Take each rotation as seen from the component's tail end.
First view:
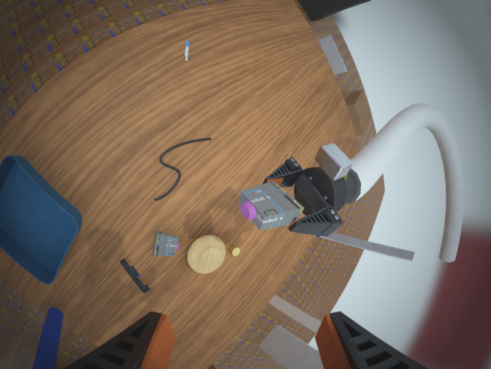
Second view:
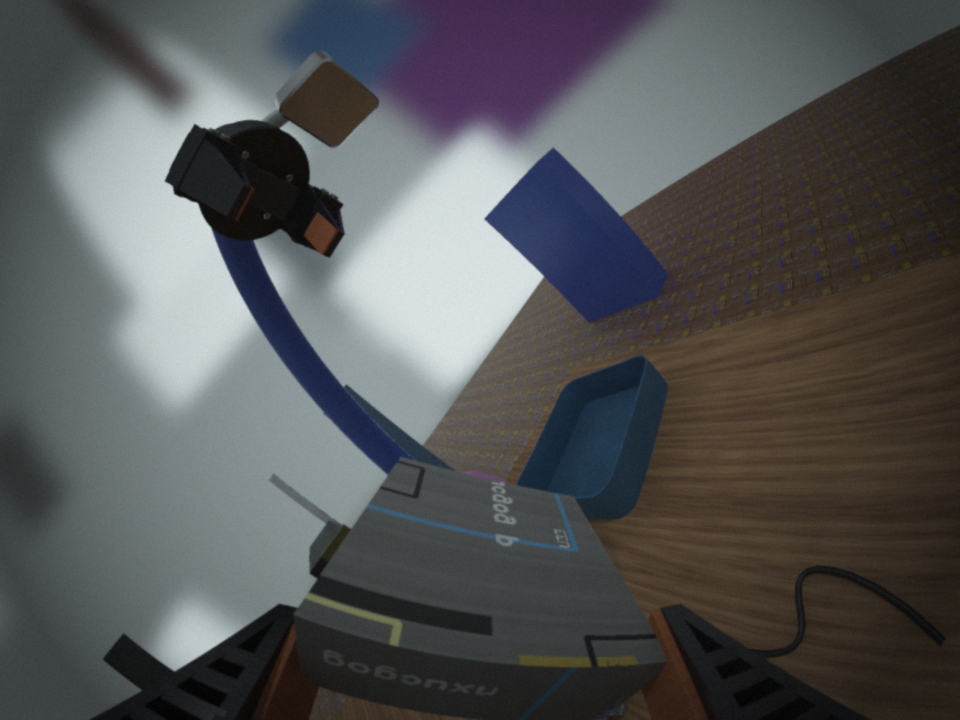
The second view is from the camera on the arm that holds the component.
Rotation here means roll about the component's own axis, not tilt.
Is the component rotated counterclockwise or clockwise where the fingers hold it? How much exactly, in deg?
clockwise, 16 deg
